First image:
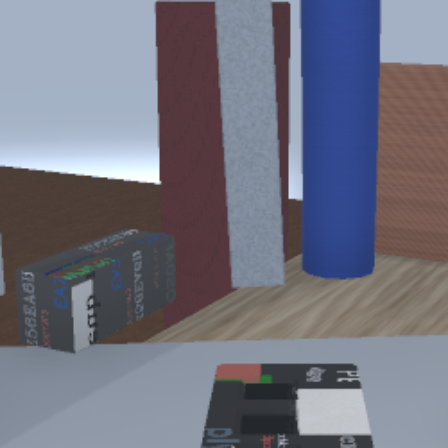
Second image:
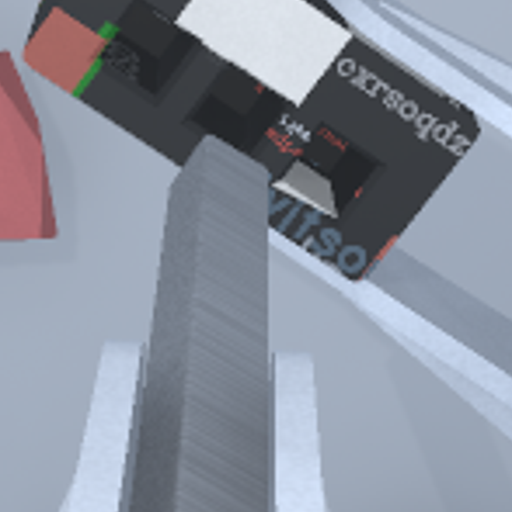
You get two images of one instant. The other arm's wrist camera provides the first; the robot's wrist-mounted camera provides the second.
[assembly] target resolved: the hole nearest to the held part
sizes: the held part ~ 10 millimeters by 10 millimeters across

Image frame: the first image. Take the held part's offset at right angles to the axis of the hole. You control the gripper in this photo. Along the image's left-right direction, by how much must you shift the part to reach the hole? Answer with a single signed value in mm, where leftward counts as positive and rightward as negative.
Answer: -2 mm
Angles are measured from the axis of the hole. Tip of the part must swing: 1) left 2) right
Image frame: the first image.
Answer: 1
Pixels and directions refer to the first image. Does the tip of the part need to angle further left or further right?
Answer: Further left
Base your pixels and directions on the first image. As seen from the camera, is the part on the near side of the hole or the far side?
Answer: far
